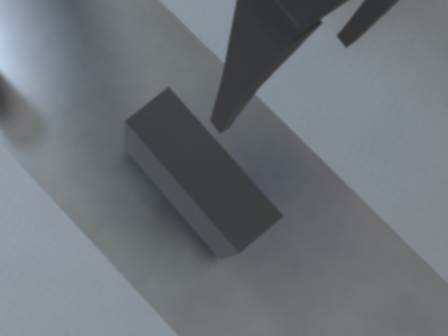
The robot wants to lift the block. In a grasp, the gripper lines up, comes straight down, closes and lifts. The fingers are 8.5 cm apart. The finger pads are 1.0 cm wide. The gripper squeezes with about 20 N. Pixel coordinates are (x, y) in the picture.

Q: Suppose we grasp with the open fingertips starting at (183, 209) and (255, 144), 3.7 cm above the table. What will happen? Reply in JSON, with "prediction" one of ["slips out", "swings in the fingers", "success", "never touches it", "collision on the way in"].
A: {"prediction": "success"}
